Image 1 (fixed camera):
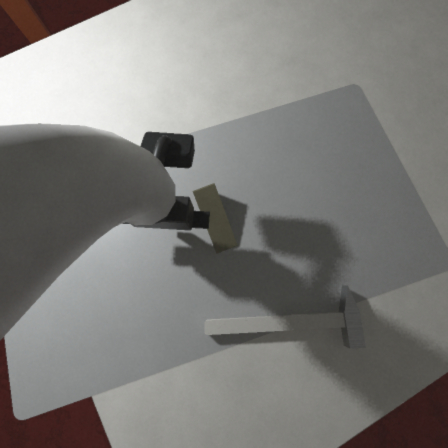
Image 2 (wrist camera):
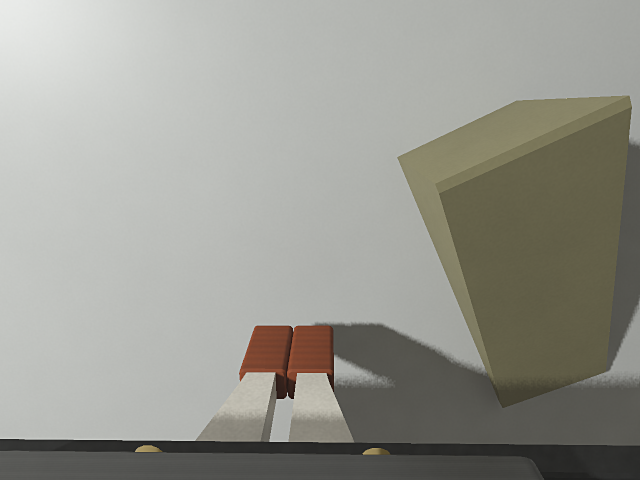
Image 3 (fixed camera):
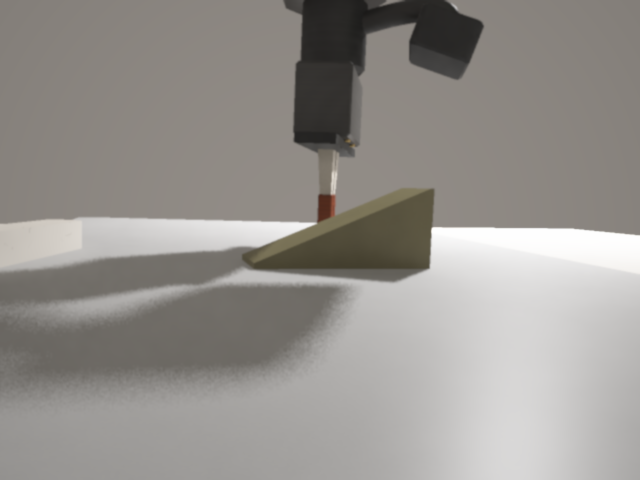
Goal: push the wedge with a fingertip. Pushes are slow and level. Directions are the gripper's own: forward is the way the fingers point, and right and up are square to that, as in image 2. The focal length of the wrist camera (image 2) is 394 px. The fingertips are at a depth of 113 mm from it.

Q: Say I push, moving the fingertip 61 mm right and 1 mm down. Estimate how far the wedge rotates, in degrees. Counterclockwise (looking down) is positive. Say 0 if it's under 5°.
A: 23

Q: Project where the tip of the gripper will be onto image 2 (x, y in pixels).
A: [509, 340]

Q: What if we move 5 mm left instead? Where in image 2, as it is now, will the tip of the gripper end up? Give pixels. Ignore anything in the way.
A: [277, 337]

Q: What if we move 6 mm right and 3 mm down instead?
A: [316, 346]

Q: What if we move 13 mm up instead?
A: [292, 297]

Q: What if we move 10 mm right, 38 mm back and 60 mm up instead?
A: [326, 121]

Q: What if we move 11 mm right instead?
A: [333, 338]
